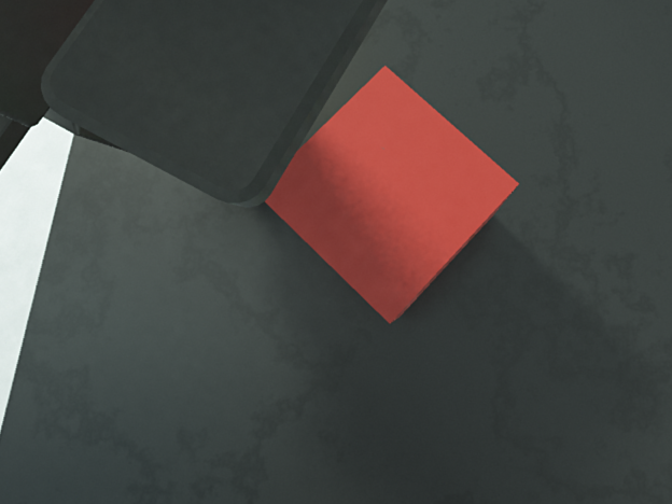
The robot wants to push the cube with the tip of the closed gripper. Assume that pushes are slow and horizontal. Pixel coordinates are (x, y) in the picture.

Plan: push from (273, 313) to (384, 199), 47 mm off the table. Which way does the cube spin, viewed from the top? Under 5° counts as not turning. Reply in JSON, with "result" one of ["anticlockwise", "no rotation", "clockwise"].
{"result": "no rotation"}
